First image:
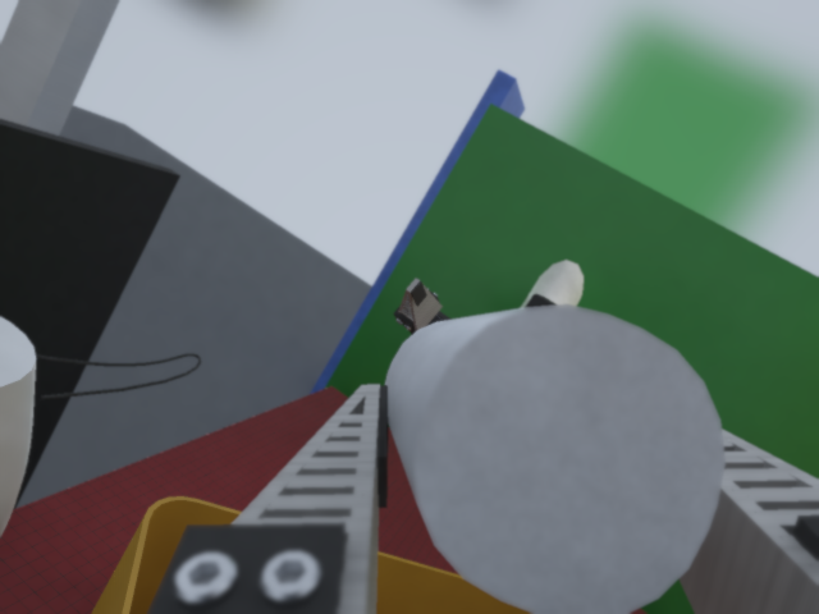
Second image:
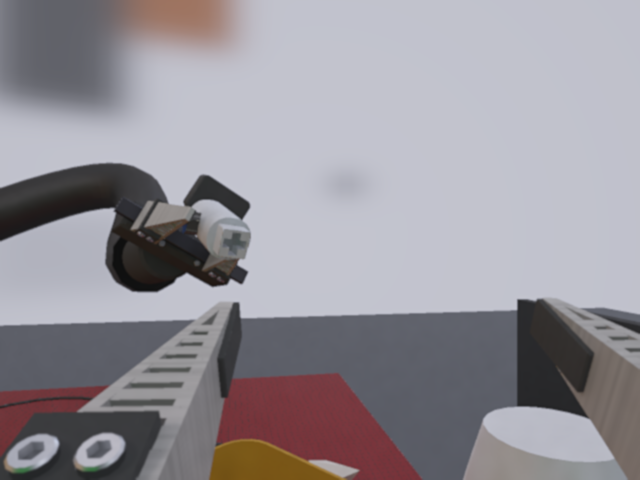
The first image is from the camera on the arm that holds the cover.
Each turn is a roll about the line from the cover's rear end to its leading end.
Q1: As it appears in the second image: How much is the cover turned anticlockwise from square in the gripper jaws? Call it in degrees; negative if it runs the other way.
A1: +22.7
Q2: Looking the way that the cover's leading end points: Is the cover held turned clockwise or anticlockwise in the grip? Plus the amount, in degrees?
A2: clockwise, 22.7°
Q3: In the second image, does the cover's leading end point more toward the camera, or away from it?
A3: toward
